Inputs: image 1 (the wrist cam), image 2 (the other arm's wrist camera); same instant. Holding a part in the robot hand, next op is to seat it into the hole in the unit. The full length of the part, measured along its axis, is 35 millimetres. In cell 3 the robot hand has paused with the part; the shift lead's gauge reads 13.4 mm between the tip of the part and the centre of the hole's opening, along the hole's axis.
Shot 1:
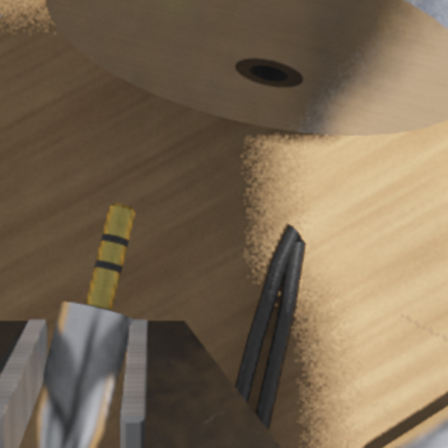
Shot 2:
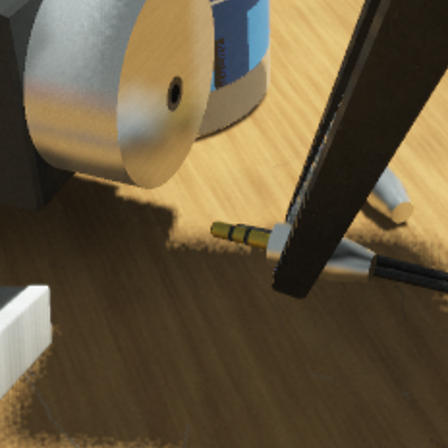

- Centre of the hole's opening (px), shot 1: (269, 73)
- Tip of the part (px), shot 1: (123, 206)
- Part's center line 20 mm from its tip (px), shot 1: (86, 357)
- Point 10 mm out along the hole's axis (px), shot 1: (248, 160)
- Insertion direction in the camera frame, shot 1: [0.24, -0.96, 0.13]
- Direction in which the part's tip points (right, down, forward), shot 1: [0.23, -0.97, 0.11]
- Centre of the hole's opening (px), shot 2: (174, 93)
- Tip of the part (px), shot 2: (212, 228)
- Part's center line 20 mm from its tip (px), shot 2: (301, 250)
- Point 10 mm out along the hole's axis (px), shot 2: (218, 103)
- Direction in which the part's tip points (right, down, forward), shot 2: [-0.95, -0.23, 0.22]
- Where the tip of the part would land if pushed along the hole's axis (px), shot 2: (155, 214)
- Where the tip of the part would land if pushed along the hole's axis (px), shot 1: (148, 108)
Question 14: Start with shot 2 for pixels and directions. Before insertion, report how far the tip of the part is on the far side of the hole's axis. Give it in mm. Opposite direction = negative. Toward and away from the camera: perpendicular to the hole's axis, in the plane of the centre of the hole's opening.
3
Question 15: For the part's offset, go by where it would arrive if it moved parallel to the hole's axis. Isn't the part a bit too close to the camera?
No
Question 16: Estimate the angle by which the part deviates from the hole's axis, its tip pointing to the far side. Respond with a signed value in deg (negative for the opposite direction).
-0.8
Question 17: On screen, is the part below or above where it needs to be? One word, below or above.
below
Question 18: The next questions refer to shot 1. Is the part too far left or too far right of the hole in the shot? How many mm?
Left, 13 mm
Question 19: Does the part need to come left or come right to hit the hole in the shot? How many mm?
Right, 13 mm
